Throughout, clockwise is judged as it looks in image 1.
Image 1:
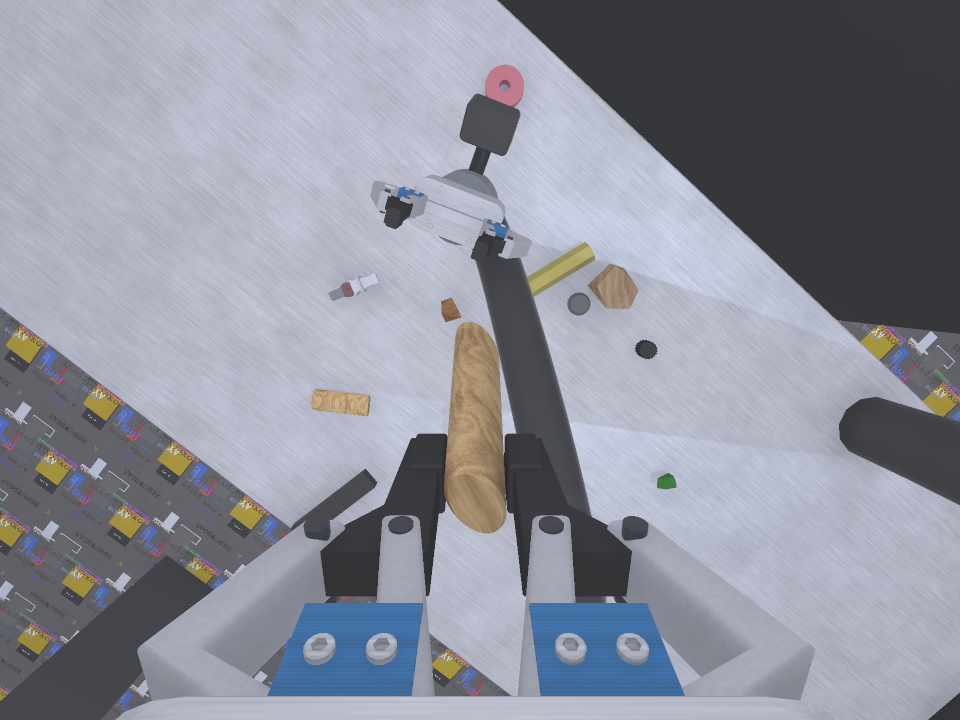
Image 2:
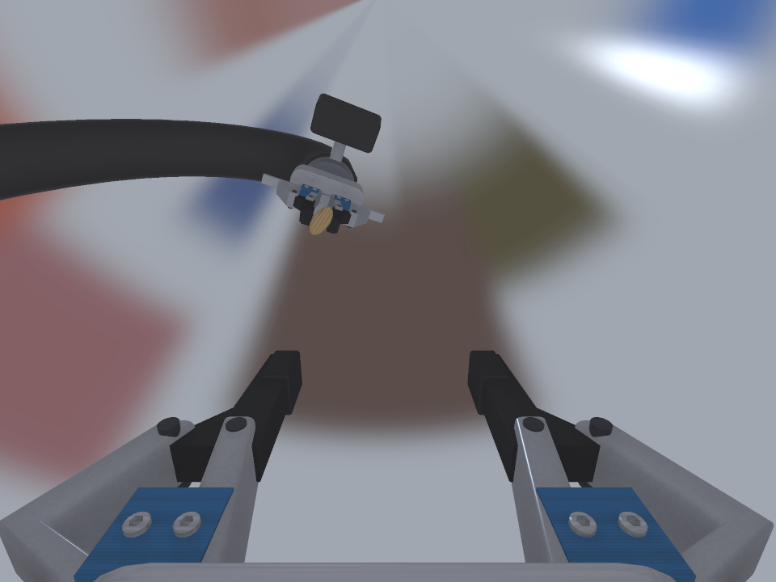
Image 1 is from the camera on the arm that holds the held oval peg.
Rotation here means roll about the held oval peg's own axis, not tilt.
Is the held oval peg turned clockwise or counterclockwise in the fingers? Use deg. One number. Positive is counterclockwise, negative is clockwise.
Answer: 18.7
